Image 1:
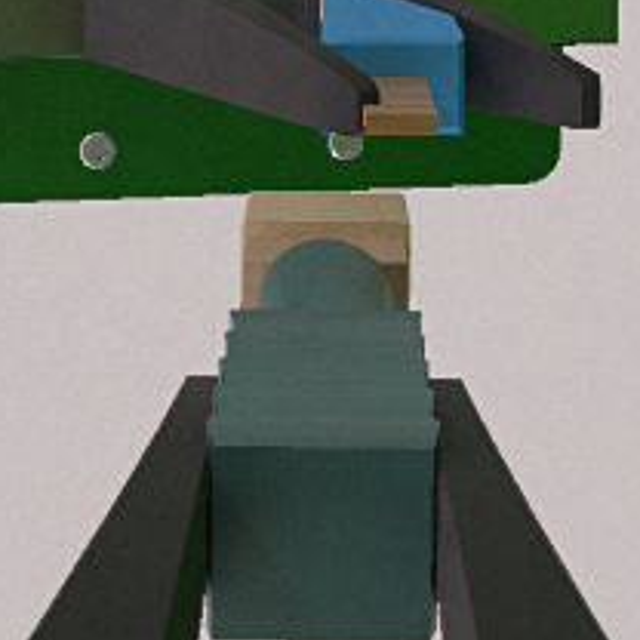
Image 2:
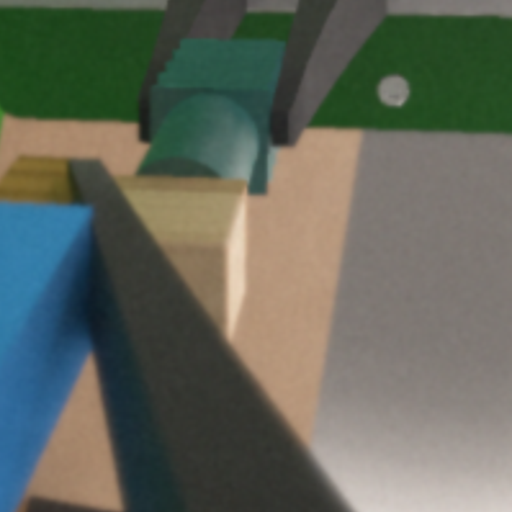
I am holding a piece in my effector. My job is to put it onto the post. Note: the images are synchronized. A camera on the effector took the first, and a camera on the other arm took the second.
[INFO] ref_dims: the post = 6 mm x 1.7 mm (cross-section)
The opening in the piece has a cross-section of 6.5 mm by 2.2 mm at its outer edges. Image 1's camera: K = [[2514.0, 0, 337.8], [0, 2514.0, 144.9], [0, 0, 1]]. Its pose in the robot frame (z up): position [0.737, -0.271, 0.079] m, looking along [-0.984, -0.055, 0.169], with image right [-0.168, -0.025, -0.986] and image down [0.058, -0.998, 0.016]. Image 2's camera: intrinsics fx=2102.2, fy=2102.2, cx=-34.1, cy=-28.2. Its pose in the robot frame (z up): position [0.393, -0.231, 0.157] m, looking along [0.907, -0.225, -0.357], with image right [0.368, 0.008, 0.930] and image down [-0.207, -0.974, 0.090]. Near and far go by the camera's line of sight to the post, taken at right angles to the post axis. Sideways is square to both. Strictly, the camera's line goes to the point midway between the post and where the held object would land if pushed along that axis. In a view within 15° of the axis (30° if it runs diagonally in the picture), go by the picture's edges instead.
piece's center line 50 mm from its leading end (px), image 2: (205, 148)
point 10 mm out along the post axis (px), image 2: (79, 138)

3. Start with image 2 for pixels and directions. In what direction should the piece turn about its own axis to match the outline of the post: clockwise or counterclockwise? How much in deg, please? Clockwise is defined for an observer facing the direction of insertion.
counterclockwise, 0.9°
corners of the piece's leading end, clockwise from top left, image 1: (248, 189), (405, 191), (403, 294), (247, 292)

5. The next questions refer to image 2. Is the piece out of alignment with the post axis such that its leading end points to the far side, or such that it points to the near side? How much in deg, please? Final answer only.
0.0°

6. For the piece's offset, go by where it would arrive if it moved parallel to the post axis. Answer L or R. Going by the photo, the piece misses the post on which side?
R
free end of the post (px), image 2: (59, 167)

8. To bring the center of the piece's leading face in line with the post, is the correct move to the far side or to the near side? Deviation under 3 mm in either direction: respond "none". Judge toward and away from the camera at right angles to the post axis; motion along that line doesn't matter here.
near side
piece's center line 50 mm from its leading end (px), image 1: (324, 383)
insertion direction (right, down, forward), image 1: [0.00, -0.14, 0.99]
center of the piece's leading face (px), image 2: (141, 296)

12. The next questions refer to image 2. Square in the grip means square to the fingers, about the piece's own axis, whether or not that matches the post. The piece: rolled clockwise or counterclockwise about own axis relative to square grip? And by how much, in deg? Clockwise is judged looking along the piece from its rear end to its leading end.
0.0°
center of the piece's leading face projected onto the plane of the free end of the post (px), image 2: (140, 298)
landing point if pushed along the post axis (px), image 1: (326, 240)
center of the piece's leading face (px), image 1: (326, 242)
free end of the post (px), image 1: (401, 125)
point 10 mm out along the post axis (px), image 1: (404, 141)
